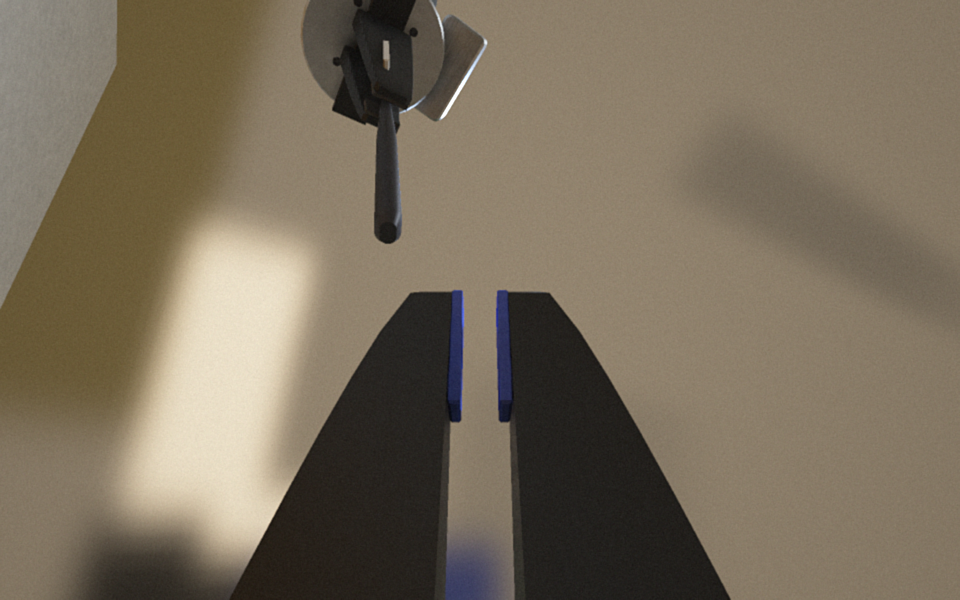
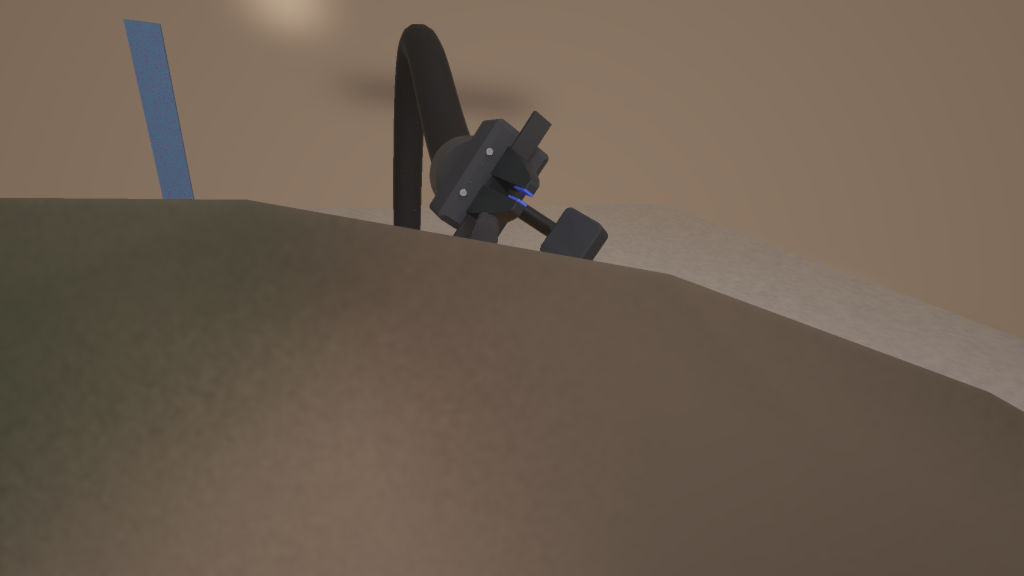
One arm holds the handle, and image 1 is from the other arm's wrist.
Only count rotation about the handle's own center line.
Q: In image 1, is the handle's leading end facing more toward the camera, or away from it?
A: toward
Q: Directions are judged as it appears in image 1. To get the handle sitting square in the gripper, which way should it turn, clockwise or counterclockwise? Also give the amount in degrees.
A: clockwise, 21 deg
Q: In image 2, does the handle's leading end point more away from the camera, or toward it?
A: away
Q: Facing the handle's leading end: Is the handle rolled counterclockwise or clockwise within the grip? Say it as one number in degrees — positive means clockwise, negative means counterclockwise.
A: -21
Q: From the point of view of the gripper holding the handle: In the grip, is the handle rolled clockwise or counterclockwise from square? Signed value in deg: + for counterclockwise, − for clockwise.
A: -21
